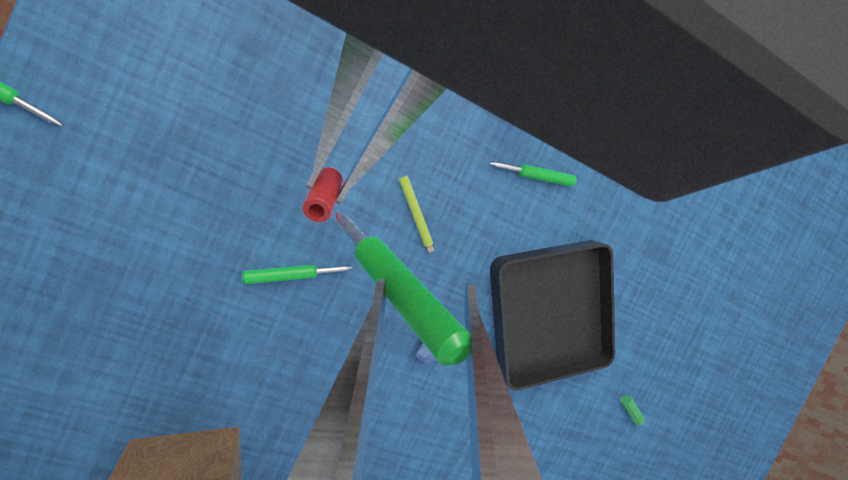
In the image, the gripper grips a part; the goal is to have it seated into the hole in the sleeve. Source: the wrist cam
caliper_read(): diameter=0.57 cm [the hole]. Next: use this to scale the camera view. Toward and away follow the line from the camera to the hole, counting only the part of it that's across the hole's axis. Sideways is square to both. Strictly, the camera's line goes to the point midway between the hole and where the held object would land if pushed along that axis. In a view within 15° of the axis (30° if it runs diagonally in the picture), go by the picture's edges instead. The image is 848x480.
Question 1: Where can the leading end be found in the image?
(336, 212)
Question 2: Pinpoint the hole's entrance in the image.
(316, 210)
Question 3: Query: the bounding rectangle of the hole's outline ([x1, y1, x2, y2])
[308, 203, 324, 217]
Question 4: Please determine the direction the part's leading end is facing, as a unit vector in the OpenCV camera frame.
[-0.49, -0.45, 0.74]
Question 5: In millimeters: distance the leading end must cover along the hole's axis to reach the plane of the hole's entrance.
3.3 mm
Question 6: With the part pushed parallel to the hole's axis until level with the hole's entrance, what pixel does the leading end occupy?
(337, 207)
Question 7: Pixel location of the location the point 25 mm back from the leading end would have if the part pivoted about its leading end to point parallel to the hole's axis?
(320, 256)
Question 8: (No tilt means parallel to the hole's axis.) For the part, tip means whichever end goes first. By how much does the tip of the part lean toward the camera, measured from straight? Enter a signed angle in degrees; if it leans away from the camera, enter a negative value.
-17.5°
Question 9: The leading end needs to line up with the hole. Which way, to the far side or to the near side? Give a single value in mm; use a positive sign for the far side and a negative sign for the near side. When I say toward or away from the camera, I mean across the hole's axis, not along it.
4.5
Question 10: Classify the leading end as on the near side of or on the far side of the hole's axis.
near side
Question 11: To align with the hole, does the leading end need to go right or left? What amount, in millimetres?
6.3 mm left
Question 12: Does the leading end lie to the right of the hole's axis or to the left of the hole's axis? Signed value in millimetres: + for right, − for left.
6.3
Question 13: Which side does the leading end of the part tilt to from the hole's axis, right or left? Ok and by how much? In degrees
26.9 deg left
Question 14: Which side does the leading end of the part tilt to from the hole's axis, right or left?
left
